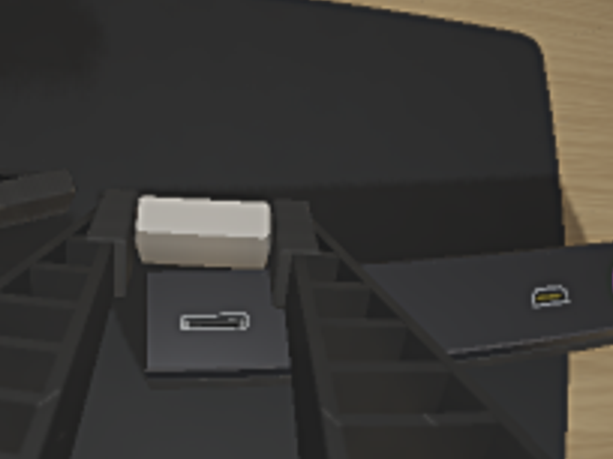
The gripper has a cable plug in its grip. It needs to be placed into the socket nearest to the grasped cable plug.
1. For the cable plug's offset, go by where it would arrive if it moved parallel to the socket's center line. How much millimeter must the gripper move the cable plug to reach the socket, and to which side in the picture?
5.6 mm to the right

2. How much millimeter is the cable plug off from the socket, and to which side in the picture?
5.6 mm to the left

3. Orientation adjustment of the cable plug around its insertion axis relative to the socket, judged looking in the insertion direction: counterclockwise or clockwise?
counterclockwise
